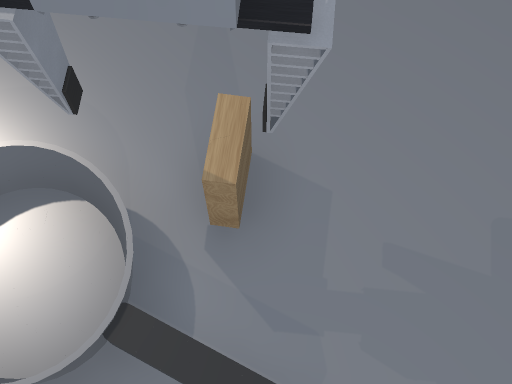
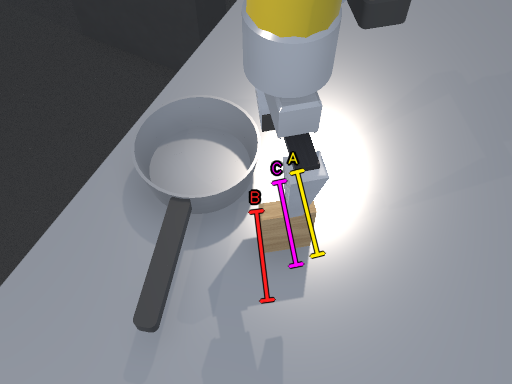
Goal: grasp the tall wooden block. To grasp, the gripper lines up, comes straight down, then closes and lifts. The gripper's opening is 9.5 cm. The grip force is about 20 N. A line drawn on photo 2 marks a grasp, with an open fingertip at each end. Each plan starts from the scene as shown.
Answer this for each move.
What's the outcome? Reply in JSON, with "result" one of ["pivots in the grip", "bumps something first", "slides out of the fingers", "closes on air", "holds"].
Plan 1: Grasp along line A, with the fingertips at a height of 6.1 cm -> {"result": "holds"}
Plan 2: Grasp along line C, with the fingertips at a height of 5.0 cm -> {"result": "holds"}
